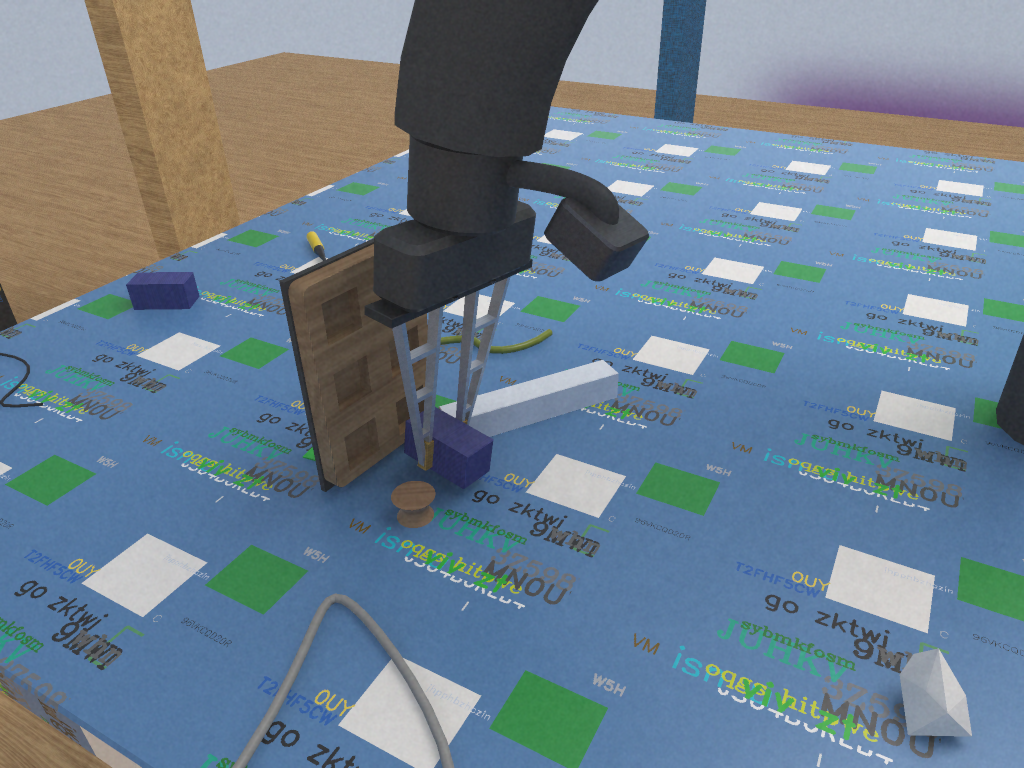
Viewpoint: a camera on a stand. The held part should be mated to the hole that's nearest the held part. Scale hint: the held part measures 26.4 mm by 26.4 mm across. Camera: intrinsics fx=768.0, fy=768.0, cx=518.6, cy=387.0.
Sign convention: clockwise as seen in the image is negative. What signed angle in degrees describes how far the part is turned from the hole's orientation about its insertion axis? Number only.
-5
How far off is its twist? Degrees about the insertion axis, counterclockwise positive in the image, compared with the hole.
-5
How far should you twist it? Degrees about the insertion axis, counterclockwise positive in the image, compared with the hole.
+5
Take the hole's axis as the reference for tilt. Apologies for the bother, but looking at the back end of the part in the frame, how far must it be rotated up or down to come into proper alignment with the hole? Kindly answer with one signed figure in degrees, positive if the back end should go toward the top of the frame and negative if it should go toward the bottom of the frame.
+5°
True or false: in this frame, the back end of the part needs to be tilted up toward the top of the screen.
True
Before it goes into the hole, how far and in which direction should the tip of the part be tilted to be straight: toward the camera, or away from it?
3° away from the camera
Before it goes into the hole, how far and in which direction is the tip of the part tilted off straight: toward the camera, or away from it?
3° toward the camera
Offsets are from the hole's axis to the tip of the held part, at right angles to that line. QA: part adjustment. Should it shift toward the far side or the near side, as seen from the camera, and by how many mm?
Far side, 6.4 mm
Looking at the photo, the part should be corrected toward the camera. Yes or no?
No
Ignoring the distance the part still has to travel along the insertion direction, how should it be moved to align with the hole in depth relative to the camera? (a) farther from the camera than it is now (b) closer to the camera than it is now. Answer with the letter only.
a
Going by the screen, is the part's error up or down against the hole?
The error is down on the screen.
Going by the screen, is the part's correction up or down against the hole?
The correction is up on the screen.
